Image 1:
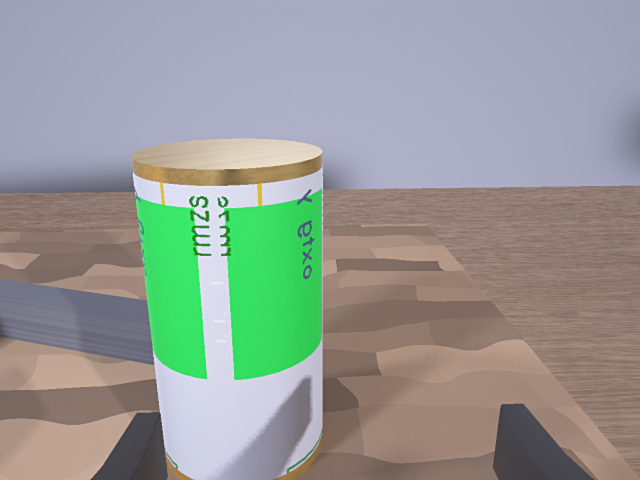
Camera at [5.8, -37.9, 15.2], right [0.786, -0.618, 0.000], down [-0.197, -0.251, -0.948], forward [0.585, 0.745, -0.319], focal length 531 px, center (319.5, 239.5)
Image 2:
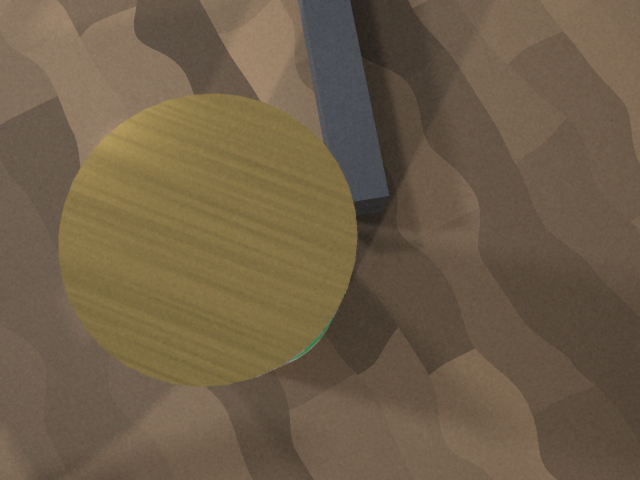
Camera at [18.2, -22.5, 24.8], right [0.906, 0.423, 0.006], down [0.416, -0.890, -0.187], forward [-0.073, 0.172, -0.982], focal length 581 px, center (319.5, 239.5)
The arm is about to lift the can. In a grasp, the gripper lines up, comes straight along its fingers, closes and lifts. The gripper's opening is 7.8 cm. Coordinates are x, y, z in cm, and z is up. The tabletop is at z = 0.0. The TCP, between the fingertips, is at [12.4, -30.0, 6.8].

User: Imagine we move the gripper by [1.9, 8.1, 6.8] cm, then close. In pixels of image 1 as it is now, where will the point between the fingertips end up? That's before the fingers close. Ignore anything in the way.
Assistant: [222, 113]

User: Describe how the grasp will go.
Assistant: The fingers miss it, and close on air.
